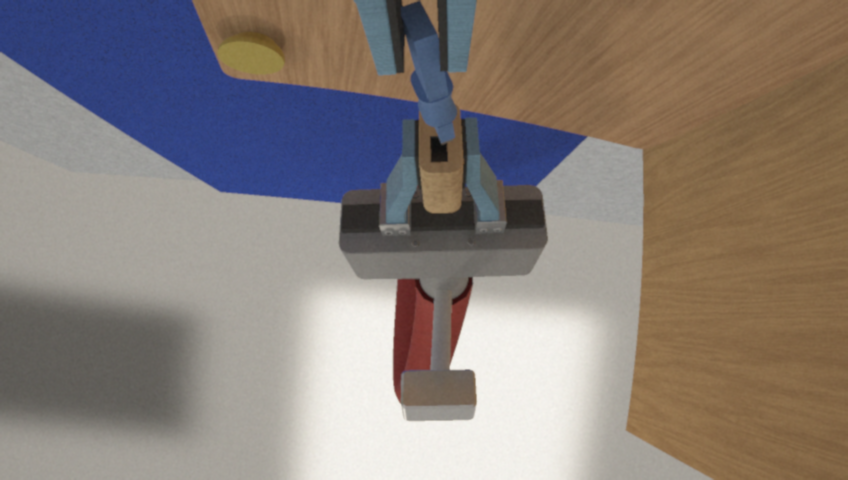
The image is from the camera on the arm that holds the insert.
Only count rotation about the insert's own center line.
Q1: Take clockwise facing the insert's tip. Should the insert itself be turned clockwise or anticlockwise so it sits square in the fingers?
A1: Anticlockwise

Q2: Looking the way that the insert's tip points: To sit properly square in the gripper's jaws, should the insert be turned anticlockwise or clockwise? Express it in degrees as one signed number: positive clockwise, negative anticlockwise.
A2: 19

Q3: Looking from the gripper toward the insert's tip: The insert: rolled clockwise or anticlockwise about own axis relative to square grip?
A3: Anticlockwise
